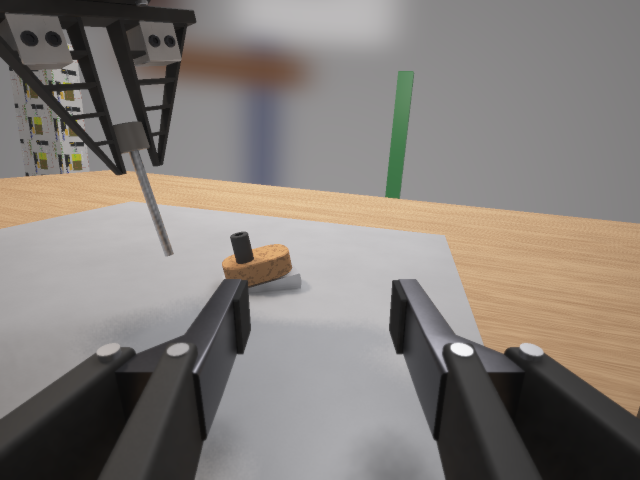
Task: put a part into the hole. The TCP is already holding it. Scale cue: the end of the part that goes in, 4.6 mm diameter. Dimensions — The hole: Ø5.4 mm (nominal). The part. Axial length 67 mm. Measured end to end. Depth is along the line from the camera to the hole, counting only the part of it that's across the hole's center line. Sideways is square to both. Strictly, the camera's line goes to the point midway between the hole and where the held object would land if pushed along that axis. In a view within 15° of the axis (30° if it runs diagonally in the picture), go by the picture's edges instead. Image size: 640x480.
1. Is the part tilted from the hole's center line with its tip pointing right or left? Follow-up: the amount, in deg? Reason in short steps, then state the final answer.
Tip at [169, 254]
50 mm back along its center line: [136, 160]
If it were straight, that would be at [139, 160]
The difference has a component of 3.0 px left
At about 2.22 px/mm, that's 3.0 / 2.22 = 1.4 mm
Its rear end leans asin(1.4 / 50) = 2° that way, so its tip points right
Answer: 2° right

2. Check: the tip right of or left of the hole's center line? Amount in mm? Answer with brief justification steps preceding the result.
Tip at [169, 254], hole at [238, 234]
Gap along the axis ≈ 3.0 mm
Pushed straight in, it lands at [171, 260]
Its miss has a component of 71.9 px left
Scale that way ≈ 1.85 px/mm
Offset = 71.9 / 1.85 = 38.9 mm
Answer: 38.9 mm left

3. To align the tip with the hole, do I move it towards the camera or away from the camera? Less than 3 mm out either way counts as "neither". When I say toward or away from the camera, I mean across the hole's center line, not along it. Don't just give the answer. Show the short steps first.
Tip at [169, 254], hole at [238, 234]
Gap along the axis ≈ 3.0 mm
Pushed straight in, it lands at [171, 260]
Its miss has a component of 7.5 px towards the camera
Scale that way ≈ 0.52 px/mm
Offset = 7.5 / 0.52 = 14.4 mm
Answer: Away

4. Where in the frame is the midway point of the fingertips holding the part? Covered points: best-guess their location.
[140, 169]

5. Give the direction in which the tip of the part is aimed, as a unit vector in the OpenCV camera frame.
[0.20, 0.94, 0.29]
